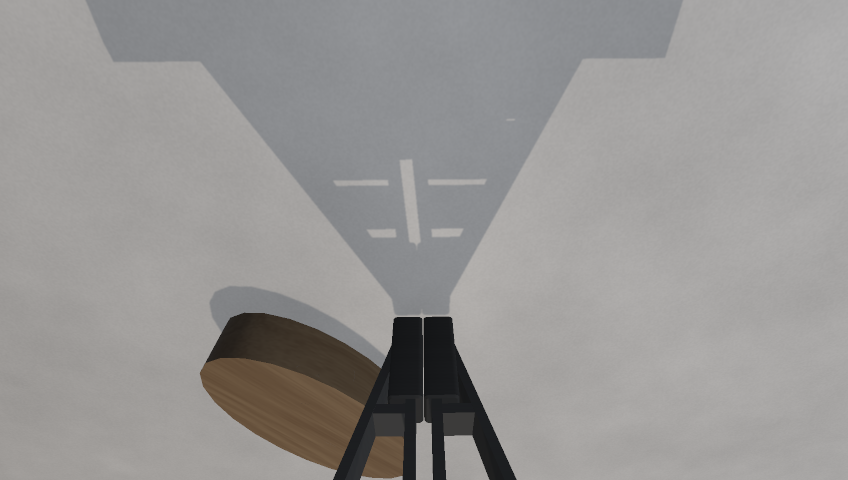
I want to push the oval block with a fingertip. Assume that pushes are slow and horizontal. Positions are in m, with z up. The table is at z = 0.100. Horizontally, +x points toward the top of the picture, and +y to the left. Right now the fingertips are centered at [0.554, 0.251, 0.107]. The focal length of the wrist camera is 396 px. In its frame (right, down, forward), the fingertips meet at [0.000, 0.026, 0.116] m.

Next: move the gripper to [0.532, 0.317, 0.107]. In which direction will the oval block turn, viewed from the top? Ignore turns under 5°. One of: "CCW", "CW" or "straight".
CCW

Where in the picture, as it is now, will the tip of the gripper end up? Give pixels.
[219, 377]

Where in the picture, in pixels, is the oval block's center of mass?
[324, 403]

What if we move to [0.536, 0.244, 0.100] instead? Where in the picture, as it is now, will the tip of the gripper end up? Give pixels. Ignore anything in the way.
[442, 351]

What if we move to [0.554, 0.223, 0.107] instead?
[518, 329]
